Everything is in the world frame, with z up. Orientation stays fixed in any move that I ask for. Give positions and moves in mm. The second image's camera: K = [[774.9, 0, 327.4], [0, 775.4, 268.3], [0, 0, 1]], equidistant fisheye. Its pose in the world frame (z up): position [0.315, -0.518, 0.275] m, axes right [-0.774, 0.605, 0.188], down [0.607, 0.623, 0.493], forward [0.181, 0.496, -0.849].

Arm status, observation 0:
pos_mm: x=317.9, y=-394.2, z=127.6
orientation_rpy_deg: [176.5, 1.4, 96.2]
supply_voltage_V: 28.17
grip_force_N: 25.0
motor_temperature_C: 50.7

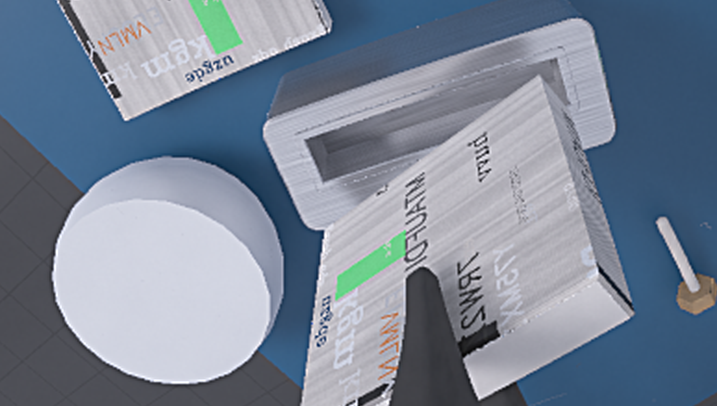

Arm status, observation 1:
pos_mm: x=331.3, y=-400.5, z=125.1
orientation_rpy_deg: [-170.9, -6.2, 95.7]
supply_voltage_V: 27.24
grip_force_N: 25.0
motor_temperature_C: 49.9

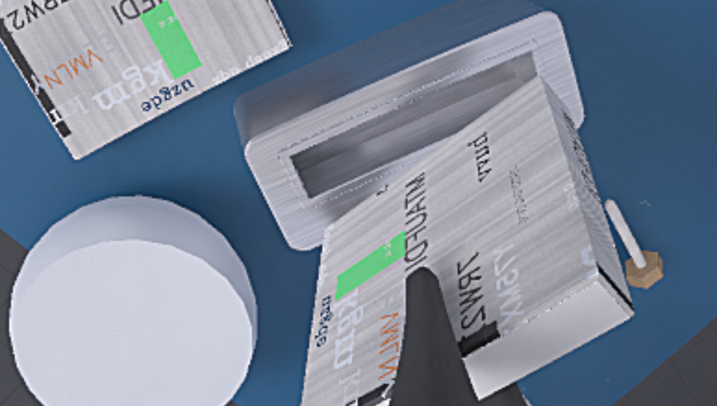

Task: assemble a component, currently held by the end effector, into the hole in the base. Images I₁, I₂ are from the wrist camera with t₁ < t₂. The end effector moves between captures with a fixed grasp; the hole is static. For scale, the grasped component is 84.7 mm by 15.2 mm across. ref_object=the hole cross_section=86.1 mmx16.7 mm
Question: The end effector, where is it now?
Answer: x=331.3, y=-400.5, z=125.1
